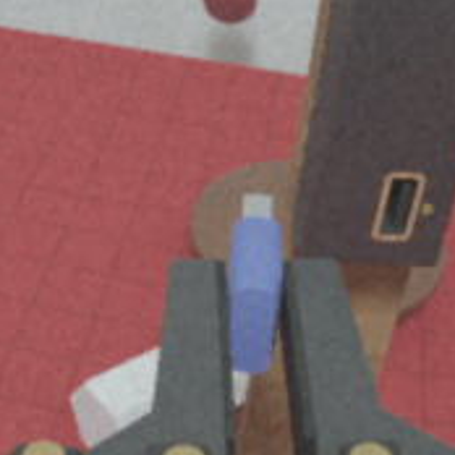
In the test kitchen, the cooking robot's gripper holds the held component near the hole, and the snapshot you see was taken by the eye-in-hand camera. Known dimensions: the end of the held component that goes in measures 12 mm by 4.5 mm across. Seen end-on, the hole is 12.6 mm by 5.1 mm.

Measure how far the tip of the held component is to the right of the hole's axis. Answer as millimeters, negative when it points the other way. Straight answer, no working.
-24
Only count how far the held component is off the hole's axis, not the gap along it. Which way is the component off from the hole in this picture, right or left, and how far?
Left, 24 mm
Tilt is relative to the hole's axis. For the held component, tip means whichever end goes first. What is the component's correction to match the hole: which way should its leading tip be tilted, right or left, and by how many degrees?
Left, 2.2 degrees
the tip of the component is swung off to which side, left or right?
right
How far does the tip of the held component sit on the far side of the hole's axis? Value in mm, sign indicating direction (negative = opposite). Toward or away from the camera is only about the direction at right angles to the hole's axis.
-12
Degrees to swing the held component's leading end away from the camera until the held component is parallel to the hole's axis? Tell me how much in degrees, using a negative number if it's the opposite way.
-10.7
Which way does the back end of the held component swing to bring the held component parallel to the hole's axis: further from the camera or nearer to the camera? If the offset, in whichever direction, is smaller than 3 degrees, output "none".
further
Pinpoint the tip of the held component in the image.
(255, 228)
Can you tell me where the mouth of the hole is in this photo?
(398, 207)
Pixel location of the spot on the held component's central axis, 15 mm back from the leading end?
(253, 275)
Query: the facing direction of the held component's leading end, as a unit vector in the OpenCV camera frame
[0.14, -0.28, 0.95]
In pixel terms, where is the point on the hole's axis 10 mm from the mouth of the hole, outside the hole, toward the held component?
(408, 242)
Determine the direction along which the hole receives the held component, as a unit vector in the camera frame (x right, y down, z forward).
[0.06, -0.45, 0.89]
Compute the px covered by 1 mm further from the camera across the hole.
4.5
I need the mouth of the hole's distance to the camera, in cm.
17.7 cm
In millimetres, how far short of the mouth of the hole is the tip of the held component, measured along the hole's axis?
14 mm
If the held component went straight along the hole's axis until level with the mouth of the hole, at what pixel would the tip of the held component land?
(251, 179)
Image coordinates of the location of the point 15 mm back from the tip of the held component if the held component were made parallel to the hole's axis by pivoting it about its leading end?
(261, 290)
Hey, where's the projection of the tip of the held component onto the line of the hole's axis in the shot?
(412, 256)
